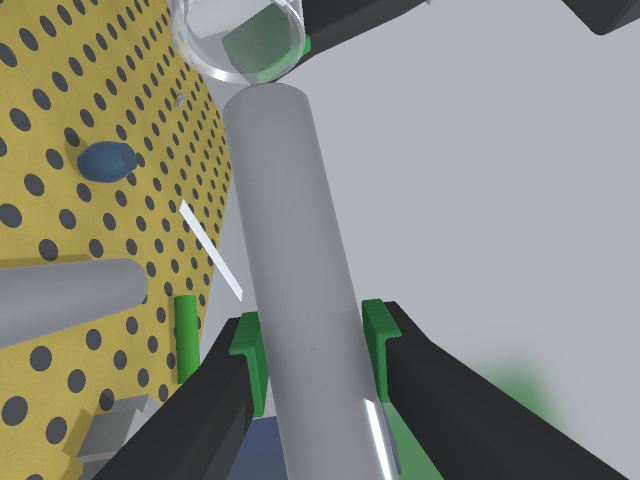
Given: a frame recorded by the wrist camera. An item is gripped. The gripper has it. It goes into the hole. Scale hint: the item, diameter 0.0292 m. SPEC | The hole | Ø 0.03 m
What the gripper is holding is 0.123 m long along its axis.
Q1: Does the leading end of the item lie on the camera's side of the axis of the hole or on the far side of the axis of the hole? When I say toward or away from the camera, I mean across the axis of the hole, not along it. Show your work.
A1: Tip at (265, 107), hole at (240, 43)
Gap along the axis ≈ 5.8 mm
Pushed straight in, it lands at (264, 92)
Its miss has a component of 48.5 px away from the camera
Scale that way ≈ 2.26 px/mm
Offset = 48.5 / 2.26 = 21.5 mm
Answer: far side
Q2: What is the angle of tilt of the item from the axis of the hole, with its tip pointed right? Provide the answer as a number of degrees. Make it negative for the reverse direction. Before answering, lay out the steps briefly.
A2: Tip at (265, 107)
50 mm back along its center line: (295, 250)
If it were straight, that would be at (276, 251)
The difference has a component of 18.9 px right
At about 3.29 px/mm, that's 18.9 / 3.29 = 5.7 mm
Its rear end leans asin(5.7 / 50) = 7° that way, so its tip points left
Answer: -7
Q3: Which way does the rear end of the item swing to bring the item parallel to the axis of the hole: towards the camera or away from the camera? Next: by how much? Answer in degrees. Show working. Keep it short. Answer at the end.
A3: If it were straight, the item would be seen about 55° from end-on
It's seen about 57° from end-on
Its rear end leans 57 - 55 = 2° away from the camera, so its tip points towards the camera
Answer: 2° towards
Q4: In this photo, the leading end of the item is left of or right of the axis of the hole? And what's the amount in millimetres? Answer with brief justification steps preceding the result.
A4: Tip at (265, 107), hole at (240, 43)
Gap along the axis ≈ 5.8 mm
Pushed straight in, it lands at (264, 92)
Its miss has a component of 20.2 px right
Scale that way ≈ 3.26 px/mm
Offset = 20.2 / 3.26 = 6.2 mm
Answer: 6.2 mm right
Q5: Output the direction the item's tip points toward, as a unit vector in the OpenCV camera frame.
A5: [-0.21, -0.95, 0.21]
